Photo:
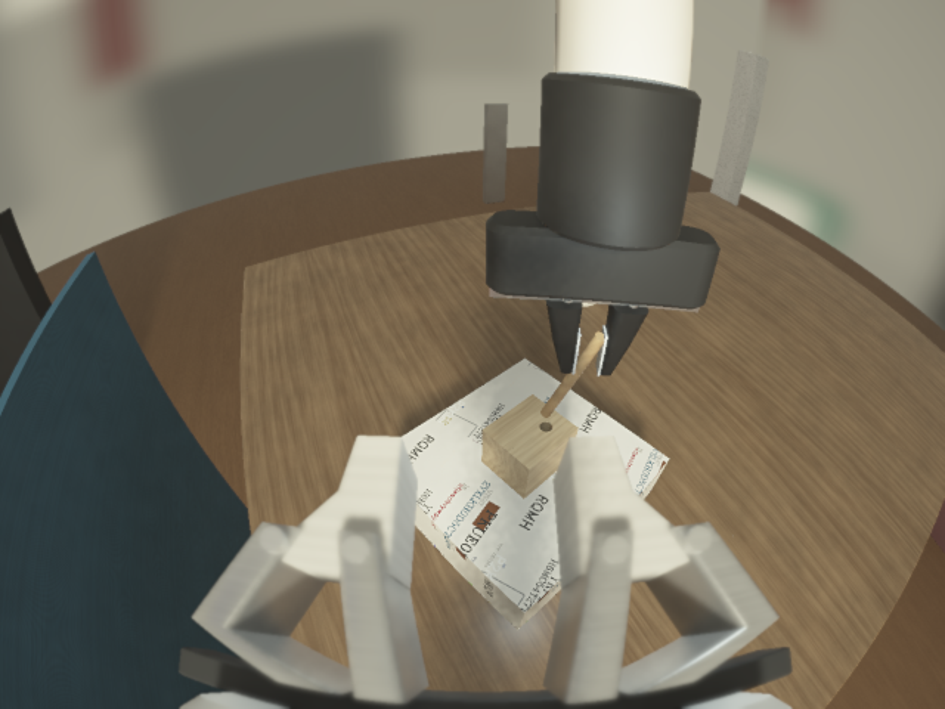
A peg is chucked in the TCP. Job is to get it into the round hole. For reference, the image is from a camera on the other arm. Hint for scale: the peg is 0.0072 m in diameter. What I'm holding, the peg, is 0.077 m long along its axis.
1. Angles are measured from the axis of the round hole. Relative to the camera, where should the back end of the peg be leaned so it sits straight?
Away from the camera

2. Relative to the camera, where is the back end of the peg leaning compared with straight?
Toward the camera

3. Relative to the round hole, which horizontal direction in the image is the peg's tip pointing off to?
Left

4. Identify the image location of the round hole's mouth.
[545, 426]

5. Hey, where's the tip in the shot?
[545, 413]

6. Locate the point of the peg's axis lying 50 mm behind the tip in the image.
[578, 367]

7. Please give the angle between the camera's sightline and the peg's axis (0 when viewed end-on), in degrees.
42.5°

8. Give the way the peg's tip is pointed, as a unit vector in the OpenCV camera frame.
[-0.30, 0.64, 0.71]

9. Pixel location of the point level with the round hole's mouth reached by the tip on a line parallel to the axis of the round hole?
[543, 423]

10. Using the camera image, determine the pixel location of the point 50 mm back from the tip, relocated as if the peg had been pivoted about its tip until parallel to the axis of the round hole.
[554, 358]
